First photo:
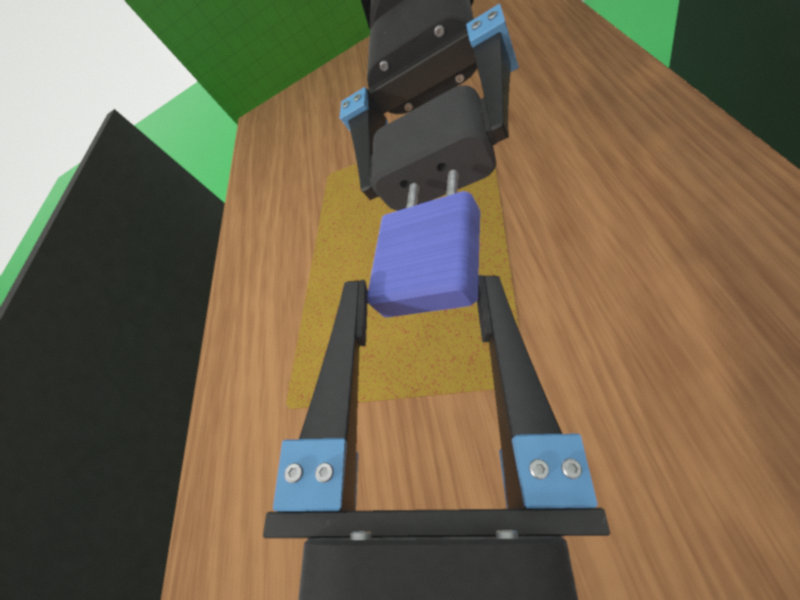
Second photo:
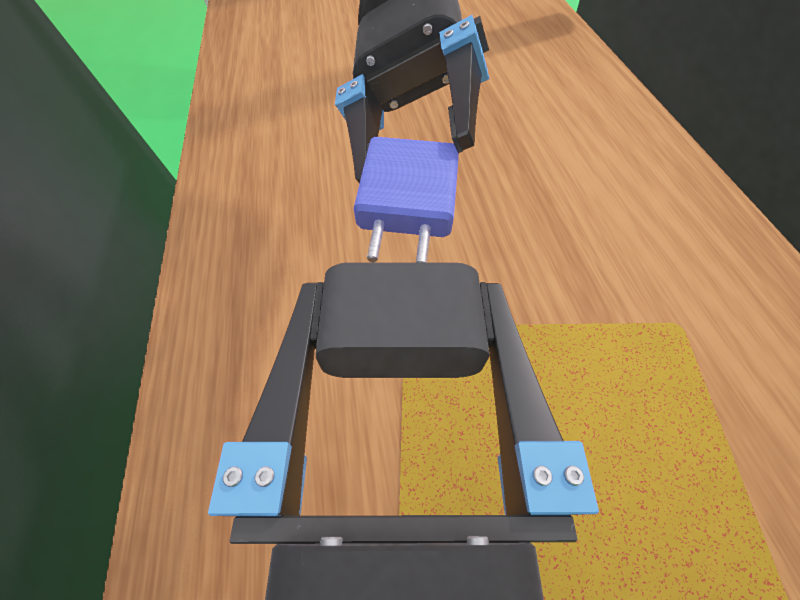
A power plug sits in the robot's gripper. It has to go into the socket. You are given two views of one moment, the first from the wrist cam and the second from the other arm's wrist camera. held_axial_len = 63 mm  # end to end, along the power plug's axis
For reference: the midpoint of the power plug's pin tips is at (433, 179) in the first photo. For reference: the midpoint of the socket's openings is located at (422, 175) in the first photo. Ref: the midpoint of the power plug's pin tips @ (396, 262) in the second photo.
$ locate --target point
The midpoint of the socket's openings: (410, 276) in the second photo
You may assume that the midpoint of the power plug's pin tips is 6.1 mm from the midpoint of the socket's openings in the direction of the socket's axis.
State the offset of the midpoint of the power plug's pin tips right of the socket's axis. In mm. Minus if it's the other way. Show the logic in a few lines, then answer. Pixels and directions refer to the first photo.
Tip at (433, 179), socket at (422, 175)
Gap along the axis ≈ 6.1 mm
Pushed straight in, it lands at (432, 170)
Its miss has a component of 10.4 px right
Scale that way ≈ 2.22 px/mm
Offset = 10.4 / 2.22 = 4.7 mm
=> 4.7
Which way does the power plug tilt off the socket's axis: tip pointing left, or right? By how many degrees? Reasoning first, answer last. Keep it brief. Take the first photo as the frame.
Tip at (433, 179)
50 mm back along its center line: (422, 275)
If it were straight, that would be at (440, 273)
The difference has a component of 18.3 px left
At about 2.67 px/mm, that's 18.3 / 2.67 = 6.9 mm
Its back end leans asin(6.9 / 50) = 8° that way, so its tip points right
=> 8° right
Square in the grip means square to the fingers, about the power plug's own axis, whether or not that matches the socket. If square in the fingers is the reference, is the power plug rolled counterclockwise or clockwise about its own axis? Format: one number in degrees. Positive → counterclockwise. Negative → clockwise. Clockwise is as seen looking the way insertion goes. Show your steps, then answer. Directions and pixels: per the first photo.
Across its tip, its midline runs from (410, 187) to (458, 171)
Square in the fingers, that would run from (407, 178) to (459, 181)
So it's rolled about 27° counterclockwise
=> 27
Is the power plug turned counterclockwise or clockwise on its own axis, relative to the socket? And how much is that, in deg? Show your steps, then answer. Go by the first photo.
Across its tip, its midline runs from (410, 187) to (458, 171)
Matched to the socket, that would run from (410, 187) to (457, 171)
So it's rolled about 0°
=> 0°
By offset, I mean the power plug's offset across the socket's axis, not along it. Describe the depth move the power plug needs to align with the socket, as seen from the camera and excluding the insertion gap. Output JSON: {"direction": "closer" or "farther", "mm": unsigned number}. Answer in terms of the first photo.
{"direction": "farther", "mm": 2.7}
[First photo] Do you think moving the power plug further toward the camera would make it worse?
Yes
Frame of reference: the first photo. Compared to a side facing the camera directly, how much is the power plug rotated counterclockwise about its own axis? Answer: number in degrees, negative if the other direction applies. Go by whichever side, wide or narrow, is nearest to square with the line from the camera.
30
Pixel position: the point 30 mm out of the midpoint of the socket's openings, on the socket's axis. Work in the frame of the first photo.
(425, 226)
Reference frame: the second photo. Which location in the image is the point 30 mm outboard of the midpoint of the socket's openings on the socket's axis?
(409, 217)
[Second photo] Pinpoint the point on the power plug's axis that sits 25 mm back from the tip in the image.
(404, 213)
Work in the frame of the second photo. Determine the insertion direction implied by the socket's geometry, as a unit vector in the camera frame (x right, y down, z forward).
[0.00, 0.86, -0.51]
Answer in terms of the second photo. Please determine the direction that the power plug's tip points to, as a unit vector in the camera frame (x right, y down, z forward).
[-0.13, 0.87, -0.48]
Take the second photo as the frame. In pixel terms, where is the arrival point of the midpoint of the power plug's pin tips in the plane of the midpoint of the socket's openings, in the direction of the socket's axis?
(396, 275)
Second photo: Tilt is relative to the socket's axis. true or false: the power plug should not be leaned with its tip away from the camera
true
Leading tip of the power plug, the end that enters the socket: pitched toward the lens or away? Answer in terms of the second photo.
Away
